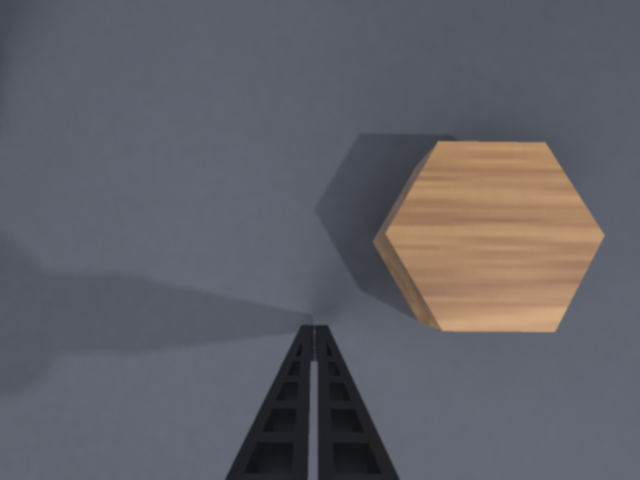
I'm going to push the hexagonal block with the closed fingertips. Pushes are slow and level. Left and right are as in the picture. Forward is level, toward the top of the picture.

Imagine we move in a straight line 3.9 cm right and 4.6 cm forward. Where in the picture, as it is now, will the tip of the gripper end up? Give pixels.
(413, 212)

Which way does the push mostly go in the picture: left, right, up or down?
up

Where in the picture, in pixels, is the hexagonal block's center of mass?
(477, 238)

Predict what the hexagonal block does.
It slides, and turns clockwise by about 20° (seen from above).

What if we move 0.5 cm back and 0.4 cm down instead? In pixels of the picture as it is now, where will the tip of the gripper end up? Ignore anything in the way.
(314, 344)

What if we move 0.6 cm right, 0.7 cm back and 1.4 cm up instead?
(332, 357)

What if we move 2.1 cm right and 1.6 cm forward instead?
(369, 287)
